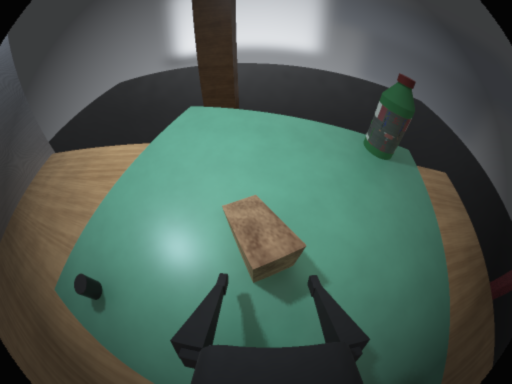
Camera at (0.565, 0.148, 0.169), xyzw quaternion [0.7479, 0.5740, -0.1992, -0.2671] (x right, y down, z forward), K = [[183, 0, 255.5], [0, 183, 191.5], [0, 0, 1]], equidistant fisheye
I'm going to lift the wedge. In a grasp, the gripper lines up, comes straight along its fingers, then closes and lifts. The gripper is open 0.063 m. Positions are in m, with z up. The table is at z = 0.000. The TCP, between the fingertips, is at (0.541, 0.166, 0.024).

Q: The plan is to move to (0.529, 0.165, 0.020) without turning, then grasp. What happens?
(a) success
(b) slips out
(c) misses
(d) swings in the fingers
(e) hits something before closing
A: b

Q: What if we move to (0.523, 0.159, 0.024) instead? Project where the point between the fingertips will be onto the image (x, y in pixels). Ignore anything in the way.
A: (253, 263)

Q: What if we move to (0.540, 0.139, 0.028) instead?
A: (233, 287)

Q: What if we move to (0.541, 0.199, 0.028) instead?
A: (308, 267)

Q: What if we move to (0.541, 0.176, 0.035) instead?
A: (282, 274)

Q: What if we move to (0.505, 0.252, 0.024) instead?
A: (340, 216)

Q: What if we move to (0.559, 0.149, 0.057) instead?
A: (252, 305)

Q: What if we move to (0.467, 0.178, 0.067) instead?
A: (259, 171)
